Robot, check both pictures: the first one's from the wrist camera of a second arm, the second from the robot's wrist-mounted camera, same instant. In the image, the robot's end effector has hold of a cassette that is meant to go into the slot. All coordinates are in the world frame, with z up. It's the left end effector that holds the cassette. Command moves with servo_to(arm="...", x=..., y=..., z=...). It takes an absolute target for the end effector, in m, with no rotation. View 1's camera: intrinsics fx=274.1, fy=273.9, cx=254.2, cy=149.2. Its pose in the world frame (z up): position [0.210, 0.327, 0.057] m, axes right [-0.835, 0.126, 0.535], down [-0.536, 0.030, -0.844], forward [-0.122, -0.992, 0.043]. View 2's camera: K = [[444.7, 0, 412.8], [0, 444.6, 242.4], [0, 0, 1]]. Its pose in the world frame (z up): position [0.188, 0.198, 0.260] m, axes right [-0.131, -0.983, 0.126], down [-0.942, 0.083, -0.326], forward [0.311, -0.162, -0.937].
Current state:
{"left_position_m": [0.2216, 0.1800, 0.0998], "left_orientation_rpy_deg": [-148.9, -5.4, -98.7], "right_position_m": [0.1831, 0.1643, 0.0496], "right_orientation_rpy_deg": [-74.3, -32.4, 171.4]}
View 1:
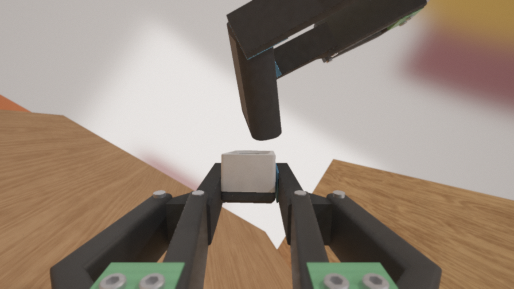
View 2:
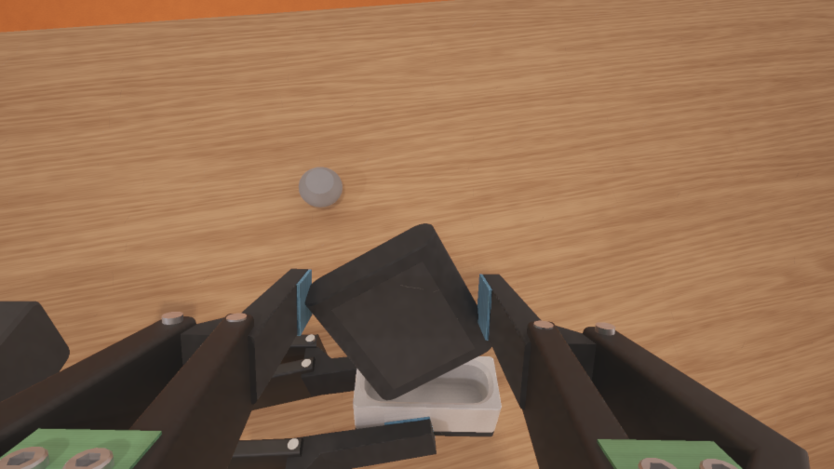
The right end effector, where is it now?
[0.1831, 0.1643, 0.0496]

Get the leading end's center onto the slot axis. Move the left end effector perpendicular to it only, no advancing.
servo_to(arm="left", x=0.2256, y=0.1815, z=0.0973)

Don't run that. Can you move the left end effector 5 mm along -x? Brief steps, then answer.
Now at [0.2216, 0.1800, 0.0998]
Move by [-0.0050, 0.0000, 0.0000]
x: 0.2216 - 0.0050 = 0.2166
y: 0.1800 + 0.0000 = 0.1800
z: 0.0998 + 0.0000 = 0.0998
Answer: servo_to(arm="left", x=0.2166, y=0.1800, z=0.0998)
